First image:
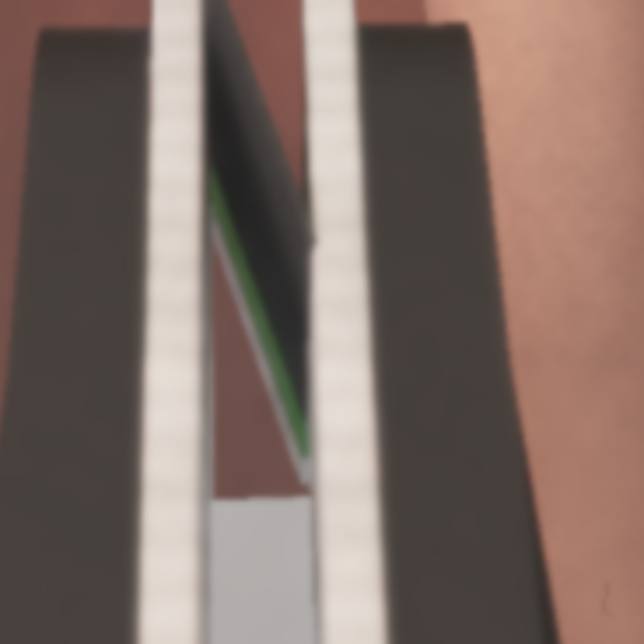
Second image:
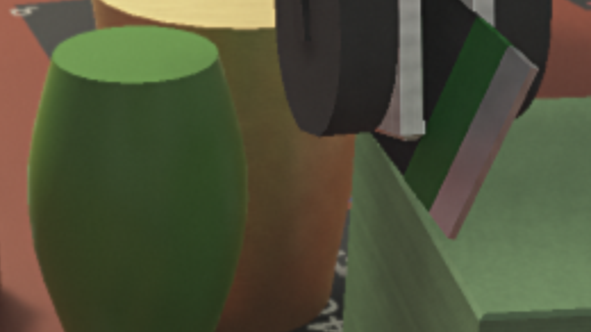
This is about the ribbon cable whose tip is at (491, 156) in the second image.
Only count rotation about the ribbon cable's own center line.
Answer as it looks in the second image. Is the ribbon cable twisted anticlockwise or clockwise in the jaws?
clockwise
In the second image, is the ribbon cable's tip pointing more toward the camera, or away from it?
toward
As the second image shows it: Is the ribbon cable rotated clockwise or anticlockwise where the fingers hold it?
clockwise
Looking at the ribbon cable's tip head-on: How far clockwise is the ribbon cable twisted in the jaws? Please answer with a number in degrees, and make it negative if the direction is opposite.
18.5
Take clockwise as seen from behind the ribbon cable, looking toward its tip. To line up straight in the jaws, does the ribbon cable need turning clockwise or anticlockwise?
clockwise
